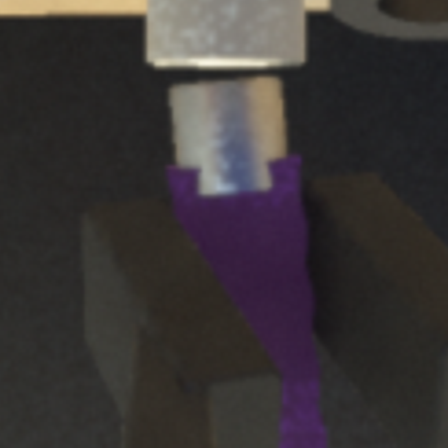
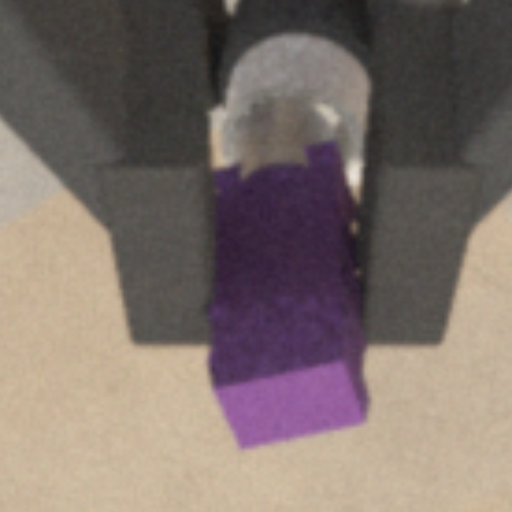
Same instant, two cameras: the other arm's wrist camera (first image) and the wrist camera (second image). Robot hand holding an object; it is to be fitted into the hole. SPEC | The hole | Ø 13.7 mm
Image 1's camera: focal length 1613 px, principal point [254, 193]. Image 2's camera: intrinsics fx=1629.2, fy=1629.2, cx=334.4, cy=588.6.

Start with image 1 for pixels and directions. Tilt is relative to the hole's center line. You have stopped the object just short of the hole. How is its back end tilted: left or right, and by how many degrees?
Right, 6°
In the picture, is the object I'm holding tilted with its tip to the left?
Yes
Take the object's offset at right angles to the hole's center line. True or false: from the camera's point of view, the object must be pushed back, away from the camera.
True
